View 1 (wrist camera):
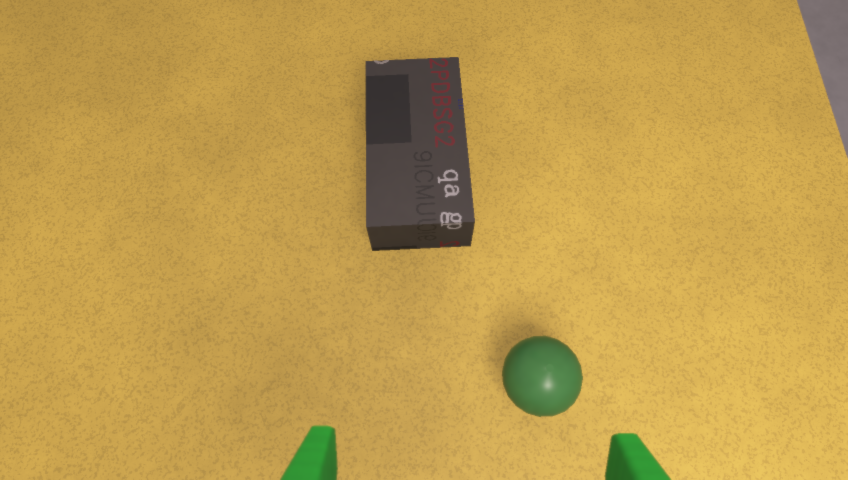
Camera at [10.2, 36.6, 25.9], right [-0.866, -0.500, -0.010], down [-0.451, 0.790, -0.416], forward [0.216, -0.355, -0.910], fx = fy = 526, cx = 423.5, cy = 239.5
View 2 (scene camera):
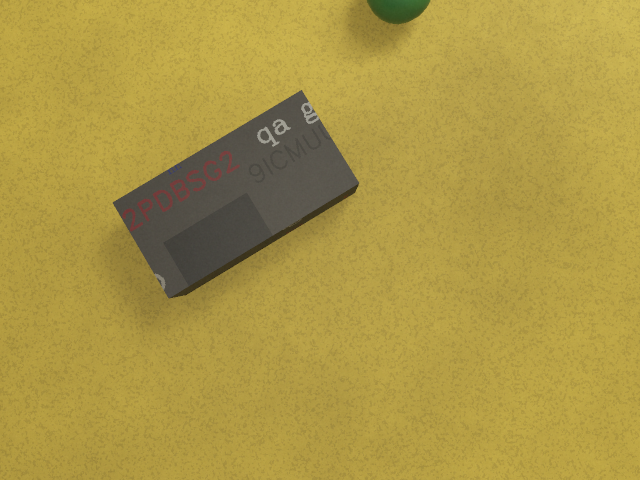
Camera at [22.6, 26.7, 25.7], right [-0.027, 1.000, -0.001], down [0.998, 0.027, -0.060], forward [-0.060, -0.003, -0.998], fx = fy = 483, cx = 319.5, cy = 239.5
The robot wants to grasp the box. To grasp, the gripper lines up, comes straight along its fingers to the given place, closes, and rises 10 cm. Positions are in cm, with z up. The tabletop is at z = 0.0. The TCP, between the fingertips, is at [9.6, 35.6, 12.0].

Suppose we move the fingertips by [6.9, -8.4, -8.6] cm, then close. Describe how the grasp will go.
The fingers miss it, and close on air.

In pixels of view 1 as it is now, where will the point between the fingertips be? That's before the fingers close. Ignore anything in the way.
[413, 219]
